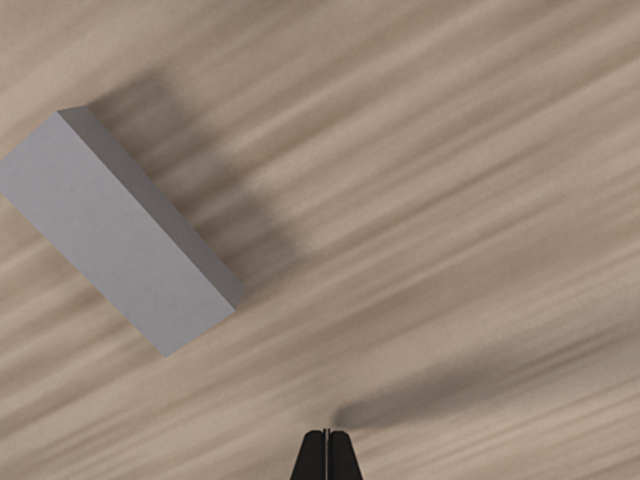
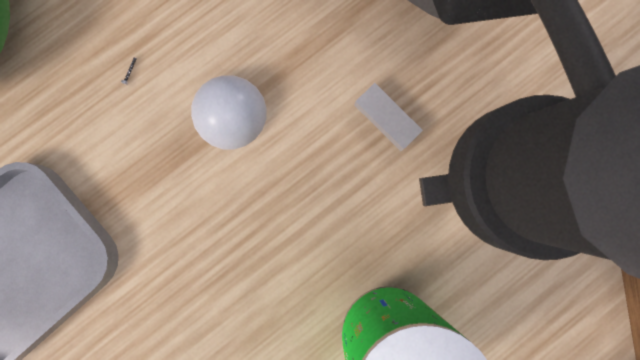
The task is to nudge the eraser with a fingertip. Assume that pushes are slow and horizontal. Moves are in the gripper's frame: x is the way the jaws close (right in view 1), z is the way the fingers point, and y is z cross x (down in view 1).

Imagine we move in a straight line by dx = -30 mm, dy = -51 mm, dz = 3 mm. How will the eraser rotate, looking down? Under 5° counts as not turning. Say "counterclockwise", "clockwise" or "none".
counterclockwise
